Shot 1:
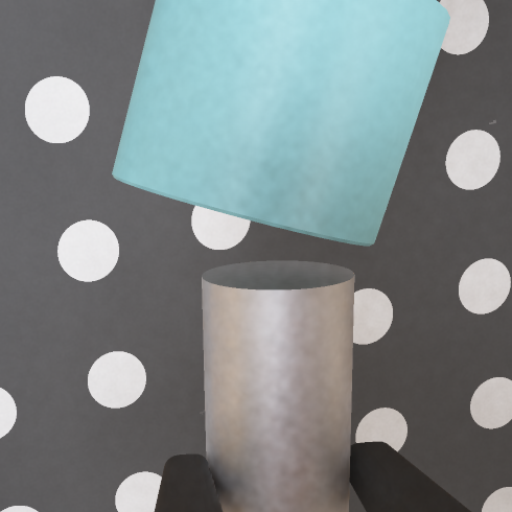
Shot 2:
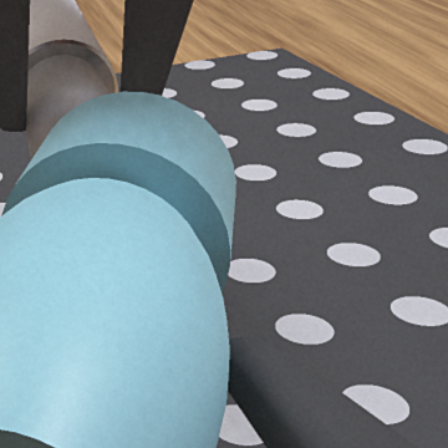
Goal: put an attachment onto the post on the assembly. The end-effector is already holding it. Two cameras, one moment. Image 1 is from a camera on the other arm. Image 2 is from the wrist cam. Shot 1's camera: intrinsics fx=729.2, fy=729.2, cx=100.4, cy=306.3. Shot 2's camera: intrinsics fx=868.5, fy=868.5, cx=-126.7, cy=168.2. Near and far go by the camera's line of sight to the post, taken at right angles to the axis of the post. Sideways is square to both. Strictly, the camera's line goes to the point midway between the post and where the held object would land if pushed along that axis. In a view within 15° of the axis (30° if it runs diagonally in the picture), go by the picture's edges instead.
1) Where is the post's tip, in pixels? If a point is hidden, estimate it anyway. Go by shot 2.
(90,180)

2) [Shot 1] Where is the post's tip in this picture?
(276,273)

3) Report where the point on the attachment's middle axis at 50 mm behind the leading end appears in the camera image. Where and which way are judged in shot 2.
(57,396)

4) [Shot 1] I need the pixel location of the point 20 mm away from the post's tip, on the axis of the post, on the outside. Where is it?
(276,76)

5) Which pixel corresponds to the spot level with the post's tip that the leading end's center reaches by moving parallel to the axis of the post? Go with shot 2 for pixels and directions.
(123,162)

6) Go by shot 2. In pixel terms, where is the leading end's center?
(132,183)

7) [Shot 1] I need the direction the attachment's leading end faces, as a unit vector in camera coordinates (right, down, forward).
[-0.24, 0.94, 0.22]

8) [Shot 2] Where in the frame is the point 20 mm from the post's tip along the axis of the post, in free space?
(112,244)

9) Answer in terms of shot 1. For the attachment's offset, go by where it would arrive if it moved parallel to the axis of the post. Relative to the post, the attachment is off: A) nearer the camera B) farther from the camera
A

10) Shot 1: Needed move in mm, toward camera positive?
-3.8 mm

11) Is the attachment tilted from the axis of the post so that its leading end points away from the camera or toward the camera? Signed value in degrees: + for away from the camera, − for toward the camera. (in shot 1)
-3.8

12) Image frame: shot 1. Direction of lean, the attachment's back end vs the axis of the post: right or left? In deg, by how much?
right, 17.0°

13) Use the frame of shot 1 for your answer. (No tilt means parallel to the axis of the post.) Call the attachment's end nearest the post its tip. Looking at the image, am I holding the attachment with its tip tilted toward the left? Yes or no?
Yes

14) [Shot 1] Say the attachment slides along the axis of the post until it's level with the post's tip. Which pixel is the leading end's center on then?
(240,281)

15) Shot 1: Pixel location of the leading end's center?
(239,209)
